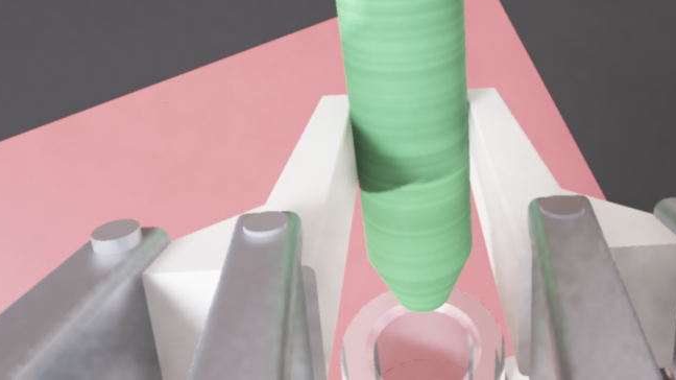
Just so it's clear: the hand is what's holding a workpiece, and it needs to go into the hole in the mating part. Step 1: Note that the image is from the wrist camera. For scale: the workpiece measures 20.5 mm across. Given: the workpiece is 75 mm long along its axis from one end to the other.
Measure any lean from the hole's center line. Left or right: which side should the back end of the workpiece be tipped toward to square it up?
Right
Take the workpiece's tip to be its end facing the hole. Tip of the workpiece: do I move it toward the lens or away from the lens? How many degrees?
Away from the lens, 6°
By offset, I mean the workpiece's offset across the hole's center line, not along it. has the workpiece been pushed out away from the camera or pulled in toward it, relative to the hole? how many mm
pushed out away from the camera, 4.4 mm
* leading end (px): [423, 293]
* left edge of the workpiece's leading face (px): [397, 295]
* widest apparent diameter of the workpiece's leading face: 51 px
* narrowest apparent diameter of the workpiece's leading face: 36 px
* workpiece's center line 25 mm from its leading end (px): [415, 190]
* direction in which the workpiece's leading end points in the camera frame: [0.05, 0.90, 0.43]
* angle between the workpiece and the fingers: 82°
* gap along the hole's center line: 10.3 mm
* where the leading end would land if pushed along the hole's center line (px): [424, 327]
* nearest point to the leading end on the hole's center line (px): [421, 311]
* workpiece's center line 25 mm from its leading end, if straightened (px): [419, 198]
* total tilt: 6°
